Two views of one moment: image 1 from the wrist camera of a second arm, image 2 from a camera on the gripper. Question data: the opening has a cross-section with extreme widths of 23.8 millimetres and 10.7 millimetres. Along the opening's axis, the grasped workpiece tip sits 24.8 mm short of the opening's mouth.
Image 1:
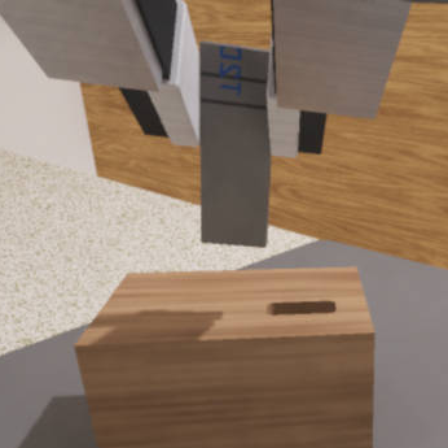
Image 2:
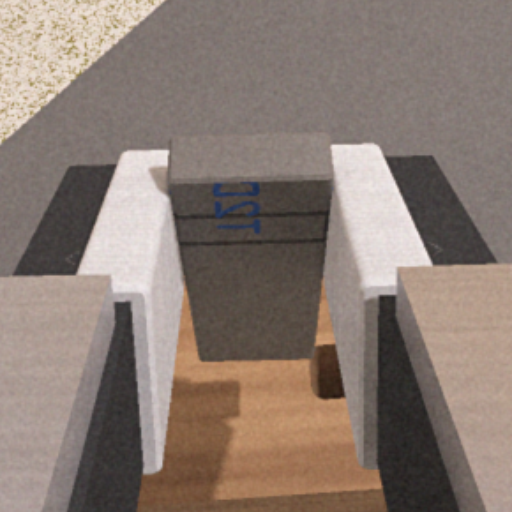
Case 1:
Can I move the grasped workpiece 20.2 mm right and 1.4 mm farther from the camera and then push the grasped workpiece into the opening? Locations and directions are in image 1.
No. Swing the grasped workpiece's top 6 deg left, pivoting on its lower end. Then make that move, and guide it straight in.
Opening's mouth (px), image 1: x=301, y=307
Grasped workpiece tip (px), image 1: x=235, y=242
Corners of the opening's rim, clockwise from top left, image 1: x=267, y=302, x=334, y=300, x=336, y=312, x=265, y=315
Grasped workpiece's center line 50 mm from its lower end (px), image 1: x=238, y=74
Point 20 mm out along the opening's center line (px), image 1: x=299, y=253
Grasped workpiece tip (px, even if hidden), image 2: x=255, y=341
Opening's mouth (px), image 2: x=369, y=367
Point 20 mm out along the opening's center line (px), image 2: x=368, y=327
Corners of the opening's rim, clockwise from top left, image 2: x=307, y=346, x=423, y=336, x=435, y=391, x=312, y=400
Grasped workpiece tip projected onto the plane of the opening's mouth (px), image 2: x=269, y=389
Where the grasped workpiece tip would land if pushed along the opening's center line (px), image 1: x=241, y=313
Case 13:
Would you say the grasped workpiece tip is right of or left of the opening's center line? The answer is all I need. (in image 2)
Left
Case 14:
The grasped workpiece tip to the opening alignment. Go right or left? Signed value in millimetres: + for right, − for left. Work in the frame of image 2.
20.2
